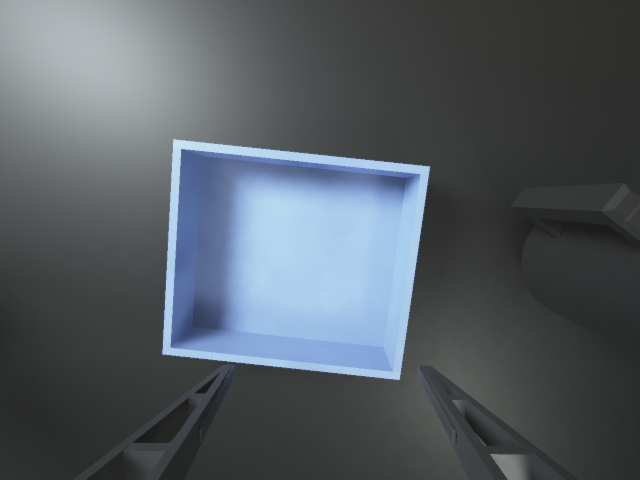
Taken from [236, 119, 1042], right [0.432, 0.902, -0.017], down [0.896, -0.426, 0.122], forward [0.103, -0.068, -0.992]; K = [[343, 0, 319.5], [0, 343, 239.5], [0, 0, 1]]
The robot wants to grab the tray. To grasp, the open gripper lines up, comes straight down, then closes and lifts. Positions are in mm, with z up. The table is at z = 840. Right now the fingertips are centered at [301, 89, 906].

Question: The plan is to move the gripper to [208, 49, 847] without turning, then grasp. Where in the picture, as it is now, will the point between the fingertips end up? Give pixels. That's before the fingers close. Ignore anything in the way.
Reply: [192, 207]

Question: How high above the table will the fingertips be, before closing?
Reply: 7 mm

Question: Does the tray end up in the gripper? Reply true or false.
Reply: true
